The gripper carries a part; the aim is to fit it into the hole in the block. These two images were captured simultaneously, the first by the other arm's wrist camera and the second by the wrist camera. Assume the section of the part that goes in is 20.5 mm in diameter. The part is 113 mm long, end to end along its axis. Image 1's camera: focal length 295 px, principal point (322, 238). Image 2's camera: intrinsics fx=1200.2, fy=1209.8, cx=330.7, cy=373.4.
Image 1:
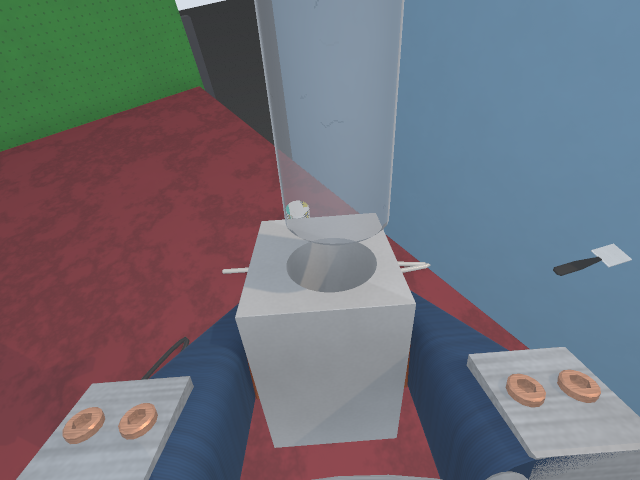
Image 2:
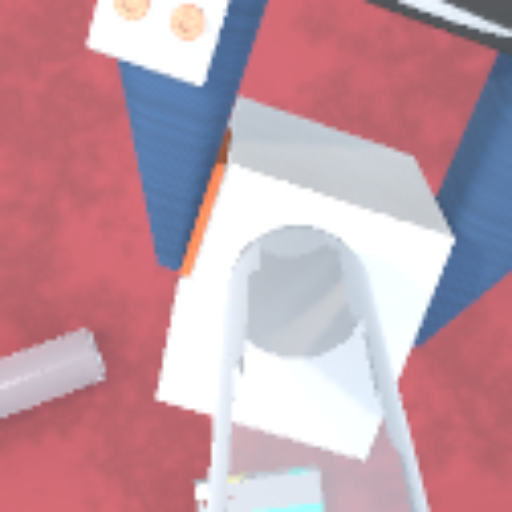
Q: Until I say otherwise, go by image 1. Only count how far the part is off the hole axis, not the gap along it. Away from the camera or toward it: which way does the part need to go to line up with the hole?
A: away
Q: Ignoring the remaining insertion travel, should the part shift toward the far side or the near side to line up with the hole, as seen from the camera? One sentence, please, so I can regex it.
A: It should shift toward the far side.
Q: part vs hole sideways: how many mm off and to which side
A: 2 mm, right
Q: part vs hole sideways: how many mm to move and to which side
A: 2 mm, left
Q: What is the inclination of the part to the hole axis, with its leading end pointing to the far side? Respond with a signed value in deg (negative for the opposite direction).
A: +0.1
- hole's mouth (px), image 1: (331, 261)
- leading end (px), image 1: (336, 220)
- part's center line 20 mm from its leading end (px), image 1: (333, 113)
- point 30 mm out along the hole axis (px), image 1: (323, 127)
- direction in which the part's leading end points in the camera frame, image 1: [0.06, 0.85, 0.53]
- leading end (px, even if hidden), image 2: (298, 298)
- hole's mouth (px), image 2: (297, 293)
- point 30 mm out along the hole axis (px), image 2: (304, 374)
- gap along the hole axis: 13 mm
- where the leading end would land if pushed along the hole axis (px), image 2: (296, 268)
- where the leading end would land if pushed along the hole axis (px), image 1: (338, 270)
